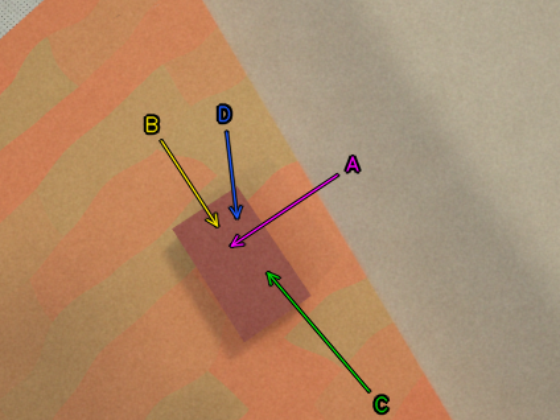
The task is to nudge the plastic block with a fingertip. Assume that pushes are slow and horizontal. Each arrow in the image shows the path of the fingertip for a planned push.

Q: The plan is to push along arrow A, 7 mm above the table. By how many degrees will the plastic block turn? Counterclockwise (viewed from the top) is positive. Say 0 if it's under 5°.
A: 22
